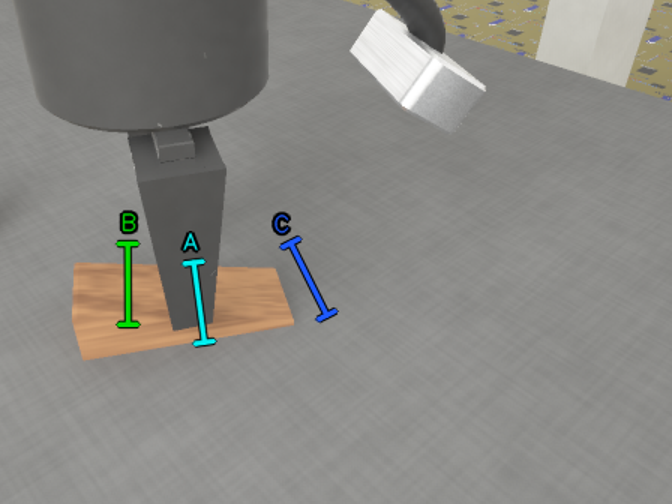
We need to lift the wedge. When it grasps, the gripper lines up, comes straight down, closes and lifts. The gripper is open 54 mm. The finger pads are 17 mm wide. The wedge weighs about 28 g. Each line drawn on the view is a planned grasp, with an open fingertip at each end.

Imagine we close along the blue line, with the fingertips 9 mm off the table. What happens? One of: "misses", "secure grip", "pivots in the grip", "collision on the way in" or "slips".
misses
